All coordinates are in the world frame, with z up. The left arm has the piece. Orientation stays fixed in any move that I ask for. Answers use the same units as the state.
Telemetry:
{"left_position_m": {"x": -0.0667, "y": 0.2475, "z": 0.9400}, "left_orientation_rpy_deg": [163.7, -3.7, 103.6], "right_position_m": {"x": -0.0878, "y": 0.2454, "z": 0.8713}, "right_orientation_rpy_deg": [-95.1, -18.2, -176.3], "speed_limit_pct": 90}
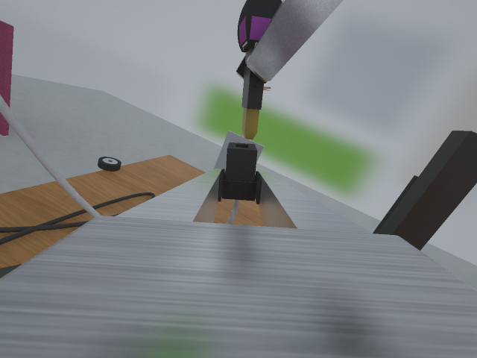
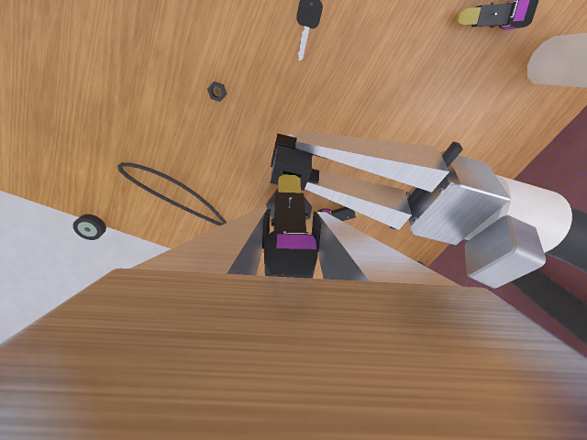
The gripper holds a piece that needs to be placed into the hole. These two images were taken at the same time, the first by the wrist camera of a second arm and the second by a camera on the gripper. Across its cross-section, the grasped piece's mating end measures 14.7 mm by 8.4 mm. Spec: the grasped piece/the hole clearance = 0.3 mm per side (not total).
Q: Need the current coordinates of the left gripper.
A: {"x": -0.0667, "y": 0.2475, "z": 0.9400}
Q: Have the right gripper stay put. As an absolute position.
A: {"x": -0.0878, "y": 0.2454, "z": 0.8713}
